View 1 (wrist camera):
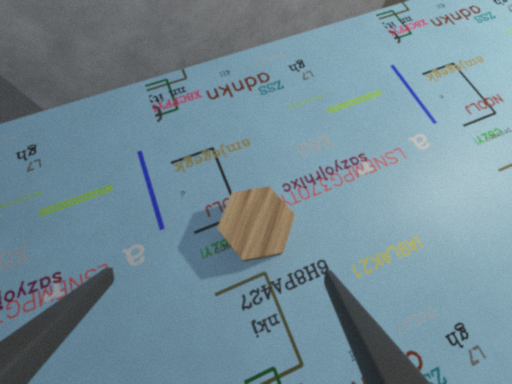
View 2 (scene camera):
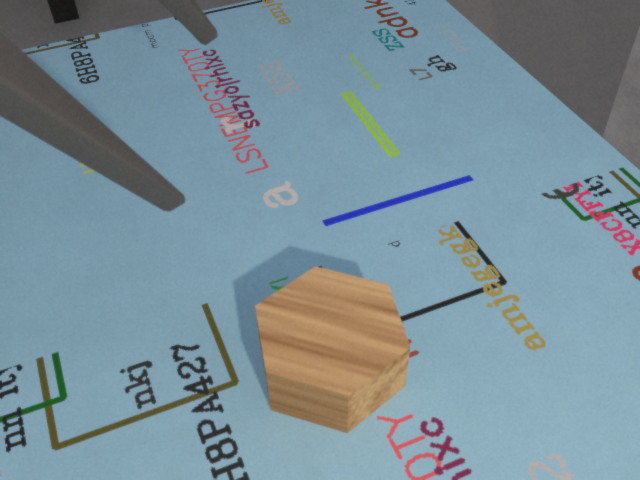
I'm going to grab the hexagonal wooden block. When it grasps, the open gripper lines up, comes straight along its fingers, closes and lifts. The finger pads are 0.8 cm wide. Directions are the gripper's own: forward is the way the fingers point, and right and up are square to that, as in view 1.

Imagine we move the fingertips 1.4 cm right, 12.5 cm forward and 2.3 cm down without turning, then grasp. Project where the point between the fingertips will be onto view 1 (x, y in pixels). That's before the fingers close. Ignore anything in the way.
(253, 216)

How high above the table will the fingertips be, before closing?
1.0 cm

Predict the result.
It's held firmly, and lifts cleanly.

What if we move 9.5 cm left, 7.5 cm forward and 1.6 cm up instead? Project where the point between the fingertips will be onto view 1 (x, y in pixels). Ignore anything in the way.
(96, 189)

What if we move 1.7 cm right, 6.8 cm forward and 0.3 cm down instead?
(257, 219)

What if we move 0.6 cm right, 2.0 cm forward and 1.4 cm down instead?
(236, 275)

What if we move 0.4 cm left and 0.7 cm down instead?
(210, 288)

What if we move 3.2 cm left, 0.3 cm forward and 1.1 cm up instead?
(144, 248)

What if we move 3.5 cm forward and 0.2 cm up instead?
(227, 233)

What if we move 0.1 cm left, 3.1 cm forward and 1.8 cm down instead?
(225, 270)
